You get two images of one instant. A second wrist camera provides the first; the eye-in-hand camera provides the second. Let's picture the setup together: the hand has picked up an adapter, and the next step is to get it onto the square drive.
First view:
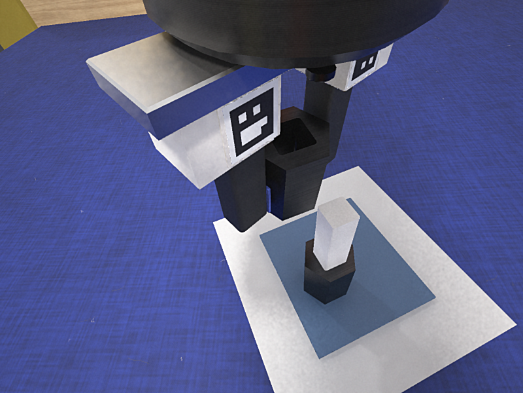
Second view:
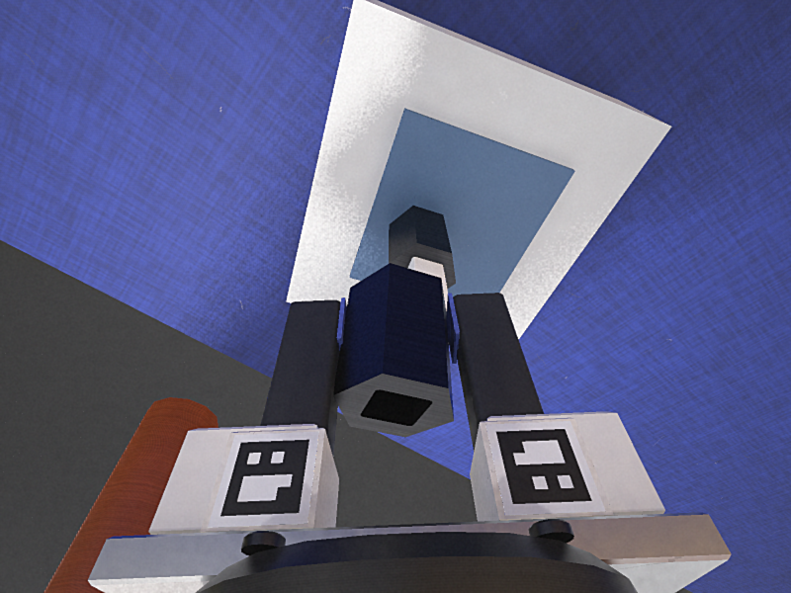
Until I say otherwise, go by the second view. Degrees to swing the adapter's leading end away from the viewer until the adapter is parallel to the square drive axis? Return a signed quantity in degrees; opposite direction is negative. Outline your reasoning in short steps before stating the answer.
If it were straight, the adapter would be seen about 38° from end-on
It's seen about 47° from end-on
Its rear end leans 47 - 38 = 9° away from the viewer, so its leading end points toward the viewer
Answer: +9
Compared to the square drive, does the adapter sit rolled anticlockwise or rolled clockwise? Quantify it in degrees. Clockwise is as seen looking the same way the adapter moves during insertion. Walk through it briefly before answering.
Across its leading end, its midline runs from [353, 287] to [443, 312]
Matched to the square drive, that would run from [353, 288] to [443, 311]
So it's rolled about 1° clockwise
Answer: 1 degree clockwise
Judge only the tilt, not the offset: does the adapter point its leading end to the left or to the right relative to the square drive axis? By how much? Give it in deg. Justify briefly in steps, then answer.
Leading end at [399, 300]
30 mm back along its center line: [395, 396]
If it were straight, that would be at [401, 384]
The difference has a component of 7.3 px to the left
At about 4.45 px/mm, that's 7.3 / 4.45 = 1.6 mm
Its rear end leans asin(1.6 / 30) = 3° that way, so its leading end points to the right
Answer: 3 degrees right
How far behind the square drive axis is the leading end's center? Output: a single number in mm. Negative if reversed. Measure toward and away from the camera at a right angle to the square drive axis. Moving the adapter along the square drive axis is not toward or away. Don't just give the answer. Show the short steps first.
The second view: leading end at [399, 300], square drive at [430, 341]
The first view: leading end at [285, 191], square drive at [338, 211]
Let g be the gap along the axis, d the offset away from the second view's camera, and s the offset to the right in the second view
s ≈ -8.2 mm
In the second view it looks -12.4 mm out along the axis: 0.7 g + 0.71 d + 0.03 s = -12.4
In the first view it looks 3.9 mm out along the axis: 0.61 g - 0.33 d + 0.72 s = 3.9
Solving: g = 4.4 mm, d = -21.5 mm
Answer: -21.5
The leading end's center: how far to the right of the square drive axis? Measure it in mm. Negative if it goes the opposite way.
-8.2
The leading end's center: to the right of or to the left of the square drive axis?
Left
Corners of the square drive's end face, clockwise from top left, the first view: [316, 206], [342, 195], [360, 217], [333, 229]
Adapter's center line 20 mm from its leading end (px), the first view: [288, 161]
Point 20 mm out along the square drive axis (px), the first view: [345, 178]
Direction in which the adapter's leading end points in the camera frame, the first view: [0.03, 0.54, 0.84]
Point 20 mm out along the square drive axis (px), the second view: [435, 391]
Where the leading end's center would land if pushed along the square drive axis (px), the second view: [399, 290]
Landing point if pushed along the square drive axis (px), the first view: [285, 198]
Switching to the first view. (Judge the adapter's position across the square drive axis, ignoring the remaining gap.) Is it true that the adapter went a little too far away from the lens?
Yes
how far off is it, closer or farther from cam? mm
farther, 5.1 mm
